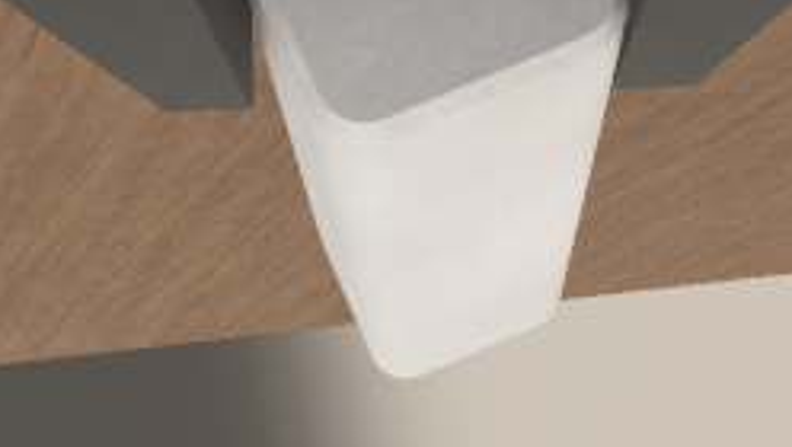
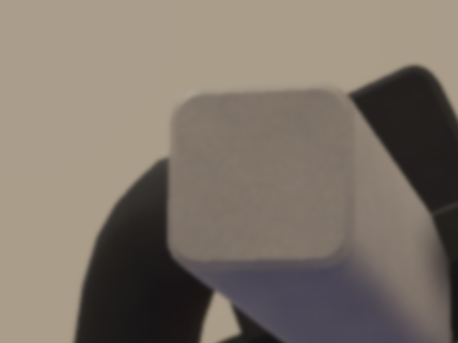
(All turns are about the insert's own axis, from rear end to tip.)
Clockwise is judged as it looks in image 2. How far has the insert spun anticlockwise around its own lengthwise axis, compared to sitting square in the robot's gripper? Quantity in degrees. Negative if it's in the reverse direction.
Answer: -21
